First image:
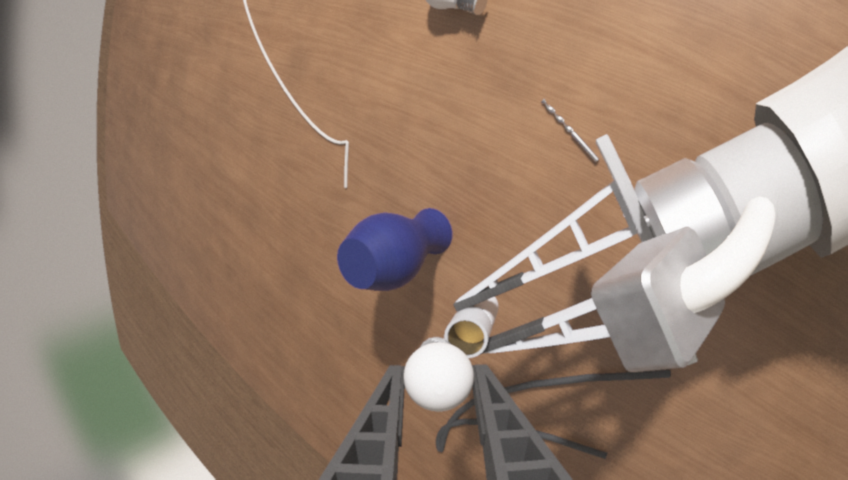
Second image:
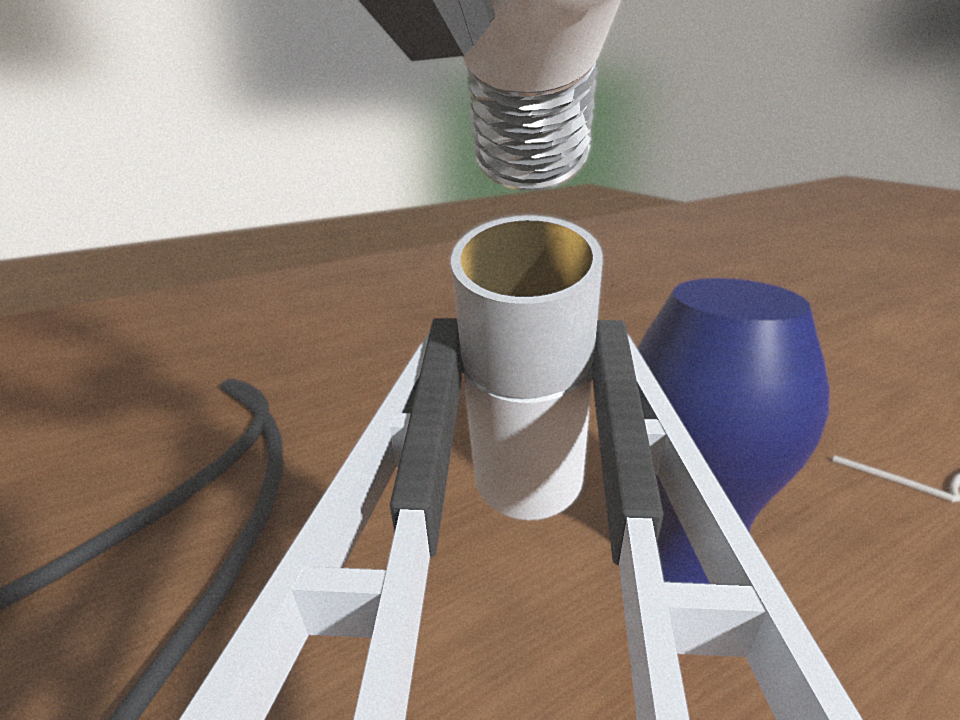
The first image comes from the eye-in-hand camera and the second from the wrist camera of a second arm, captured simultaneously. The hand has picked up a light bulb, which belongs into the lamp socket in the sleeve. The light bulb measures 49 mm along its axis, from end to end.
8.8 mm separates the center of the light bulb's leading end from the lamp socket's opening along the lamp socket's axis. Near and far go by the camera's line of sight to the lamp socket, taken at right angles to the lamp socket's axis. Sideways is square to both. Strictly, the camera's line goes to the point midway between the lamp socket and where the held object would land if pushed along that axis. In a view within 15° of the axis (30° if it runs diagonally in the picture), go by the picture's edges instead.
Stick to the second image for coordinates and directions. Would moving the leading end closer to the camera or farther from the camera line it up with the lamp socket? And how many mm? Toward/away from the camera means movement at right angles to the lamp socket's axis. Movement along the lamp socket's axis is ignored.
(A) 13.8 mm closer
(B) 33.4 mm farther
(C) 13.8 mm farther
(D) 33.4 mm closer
A

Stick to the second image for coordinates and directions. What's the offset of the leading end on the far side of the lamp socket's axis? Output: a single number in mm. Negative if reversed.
13.8

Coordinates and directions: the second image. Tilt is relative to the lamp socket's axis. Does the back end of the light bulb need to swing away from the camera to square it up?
Yes

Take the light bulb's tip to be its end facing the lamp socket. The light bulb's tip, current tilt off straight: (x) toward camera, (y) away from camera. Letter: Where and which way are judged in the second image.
y
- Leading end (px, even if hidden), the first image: [436, 353]
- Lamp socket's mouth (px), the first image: [465, 338]
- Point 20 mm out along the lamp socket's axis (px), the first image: [457, 354]
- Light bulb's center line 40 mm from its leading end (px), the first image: [439, 381]
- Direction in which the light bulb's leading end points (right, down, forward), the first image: [0.00, -0.01, 1.00]
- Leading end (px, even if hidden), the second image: [531, 151]
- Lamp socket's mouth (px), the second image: [526, 255]
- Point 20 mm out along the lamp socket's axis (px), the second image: [524, 115]
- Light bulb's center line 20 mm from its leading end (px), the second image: [530, 22]
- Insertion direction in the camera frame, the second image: [0.06, 0.72, 0.69]
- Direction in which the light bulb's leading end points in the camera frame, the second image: [0.07, 0.48, 0.87]
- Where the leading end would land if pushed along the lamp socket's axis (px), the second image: [531, 204]
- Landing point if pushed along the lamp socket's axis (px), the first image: [440, 346]
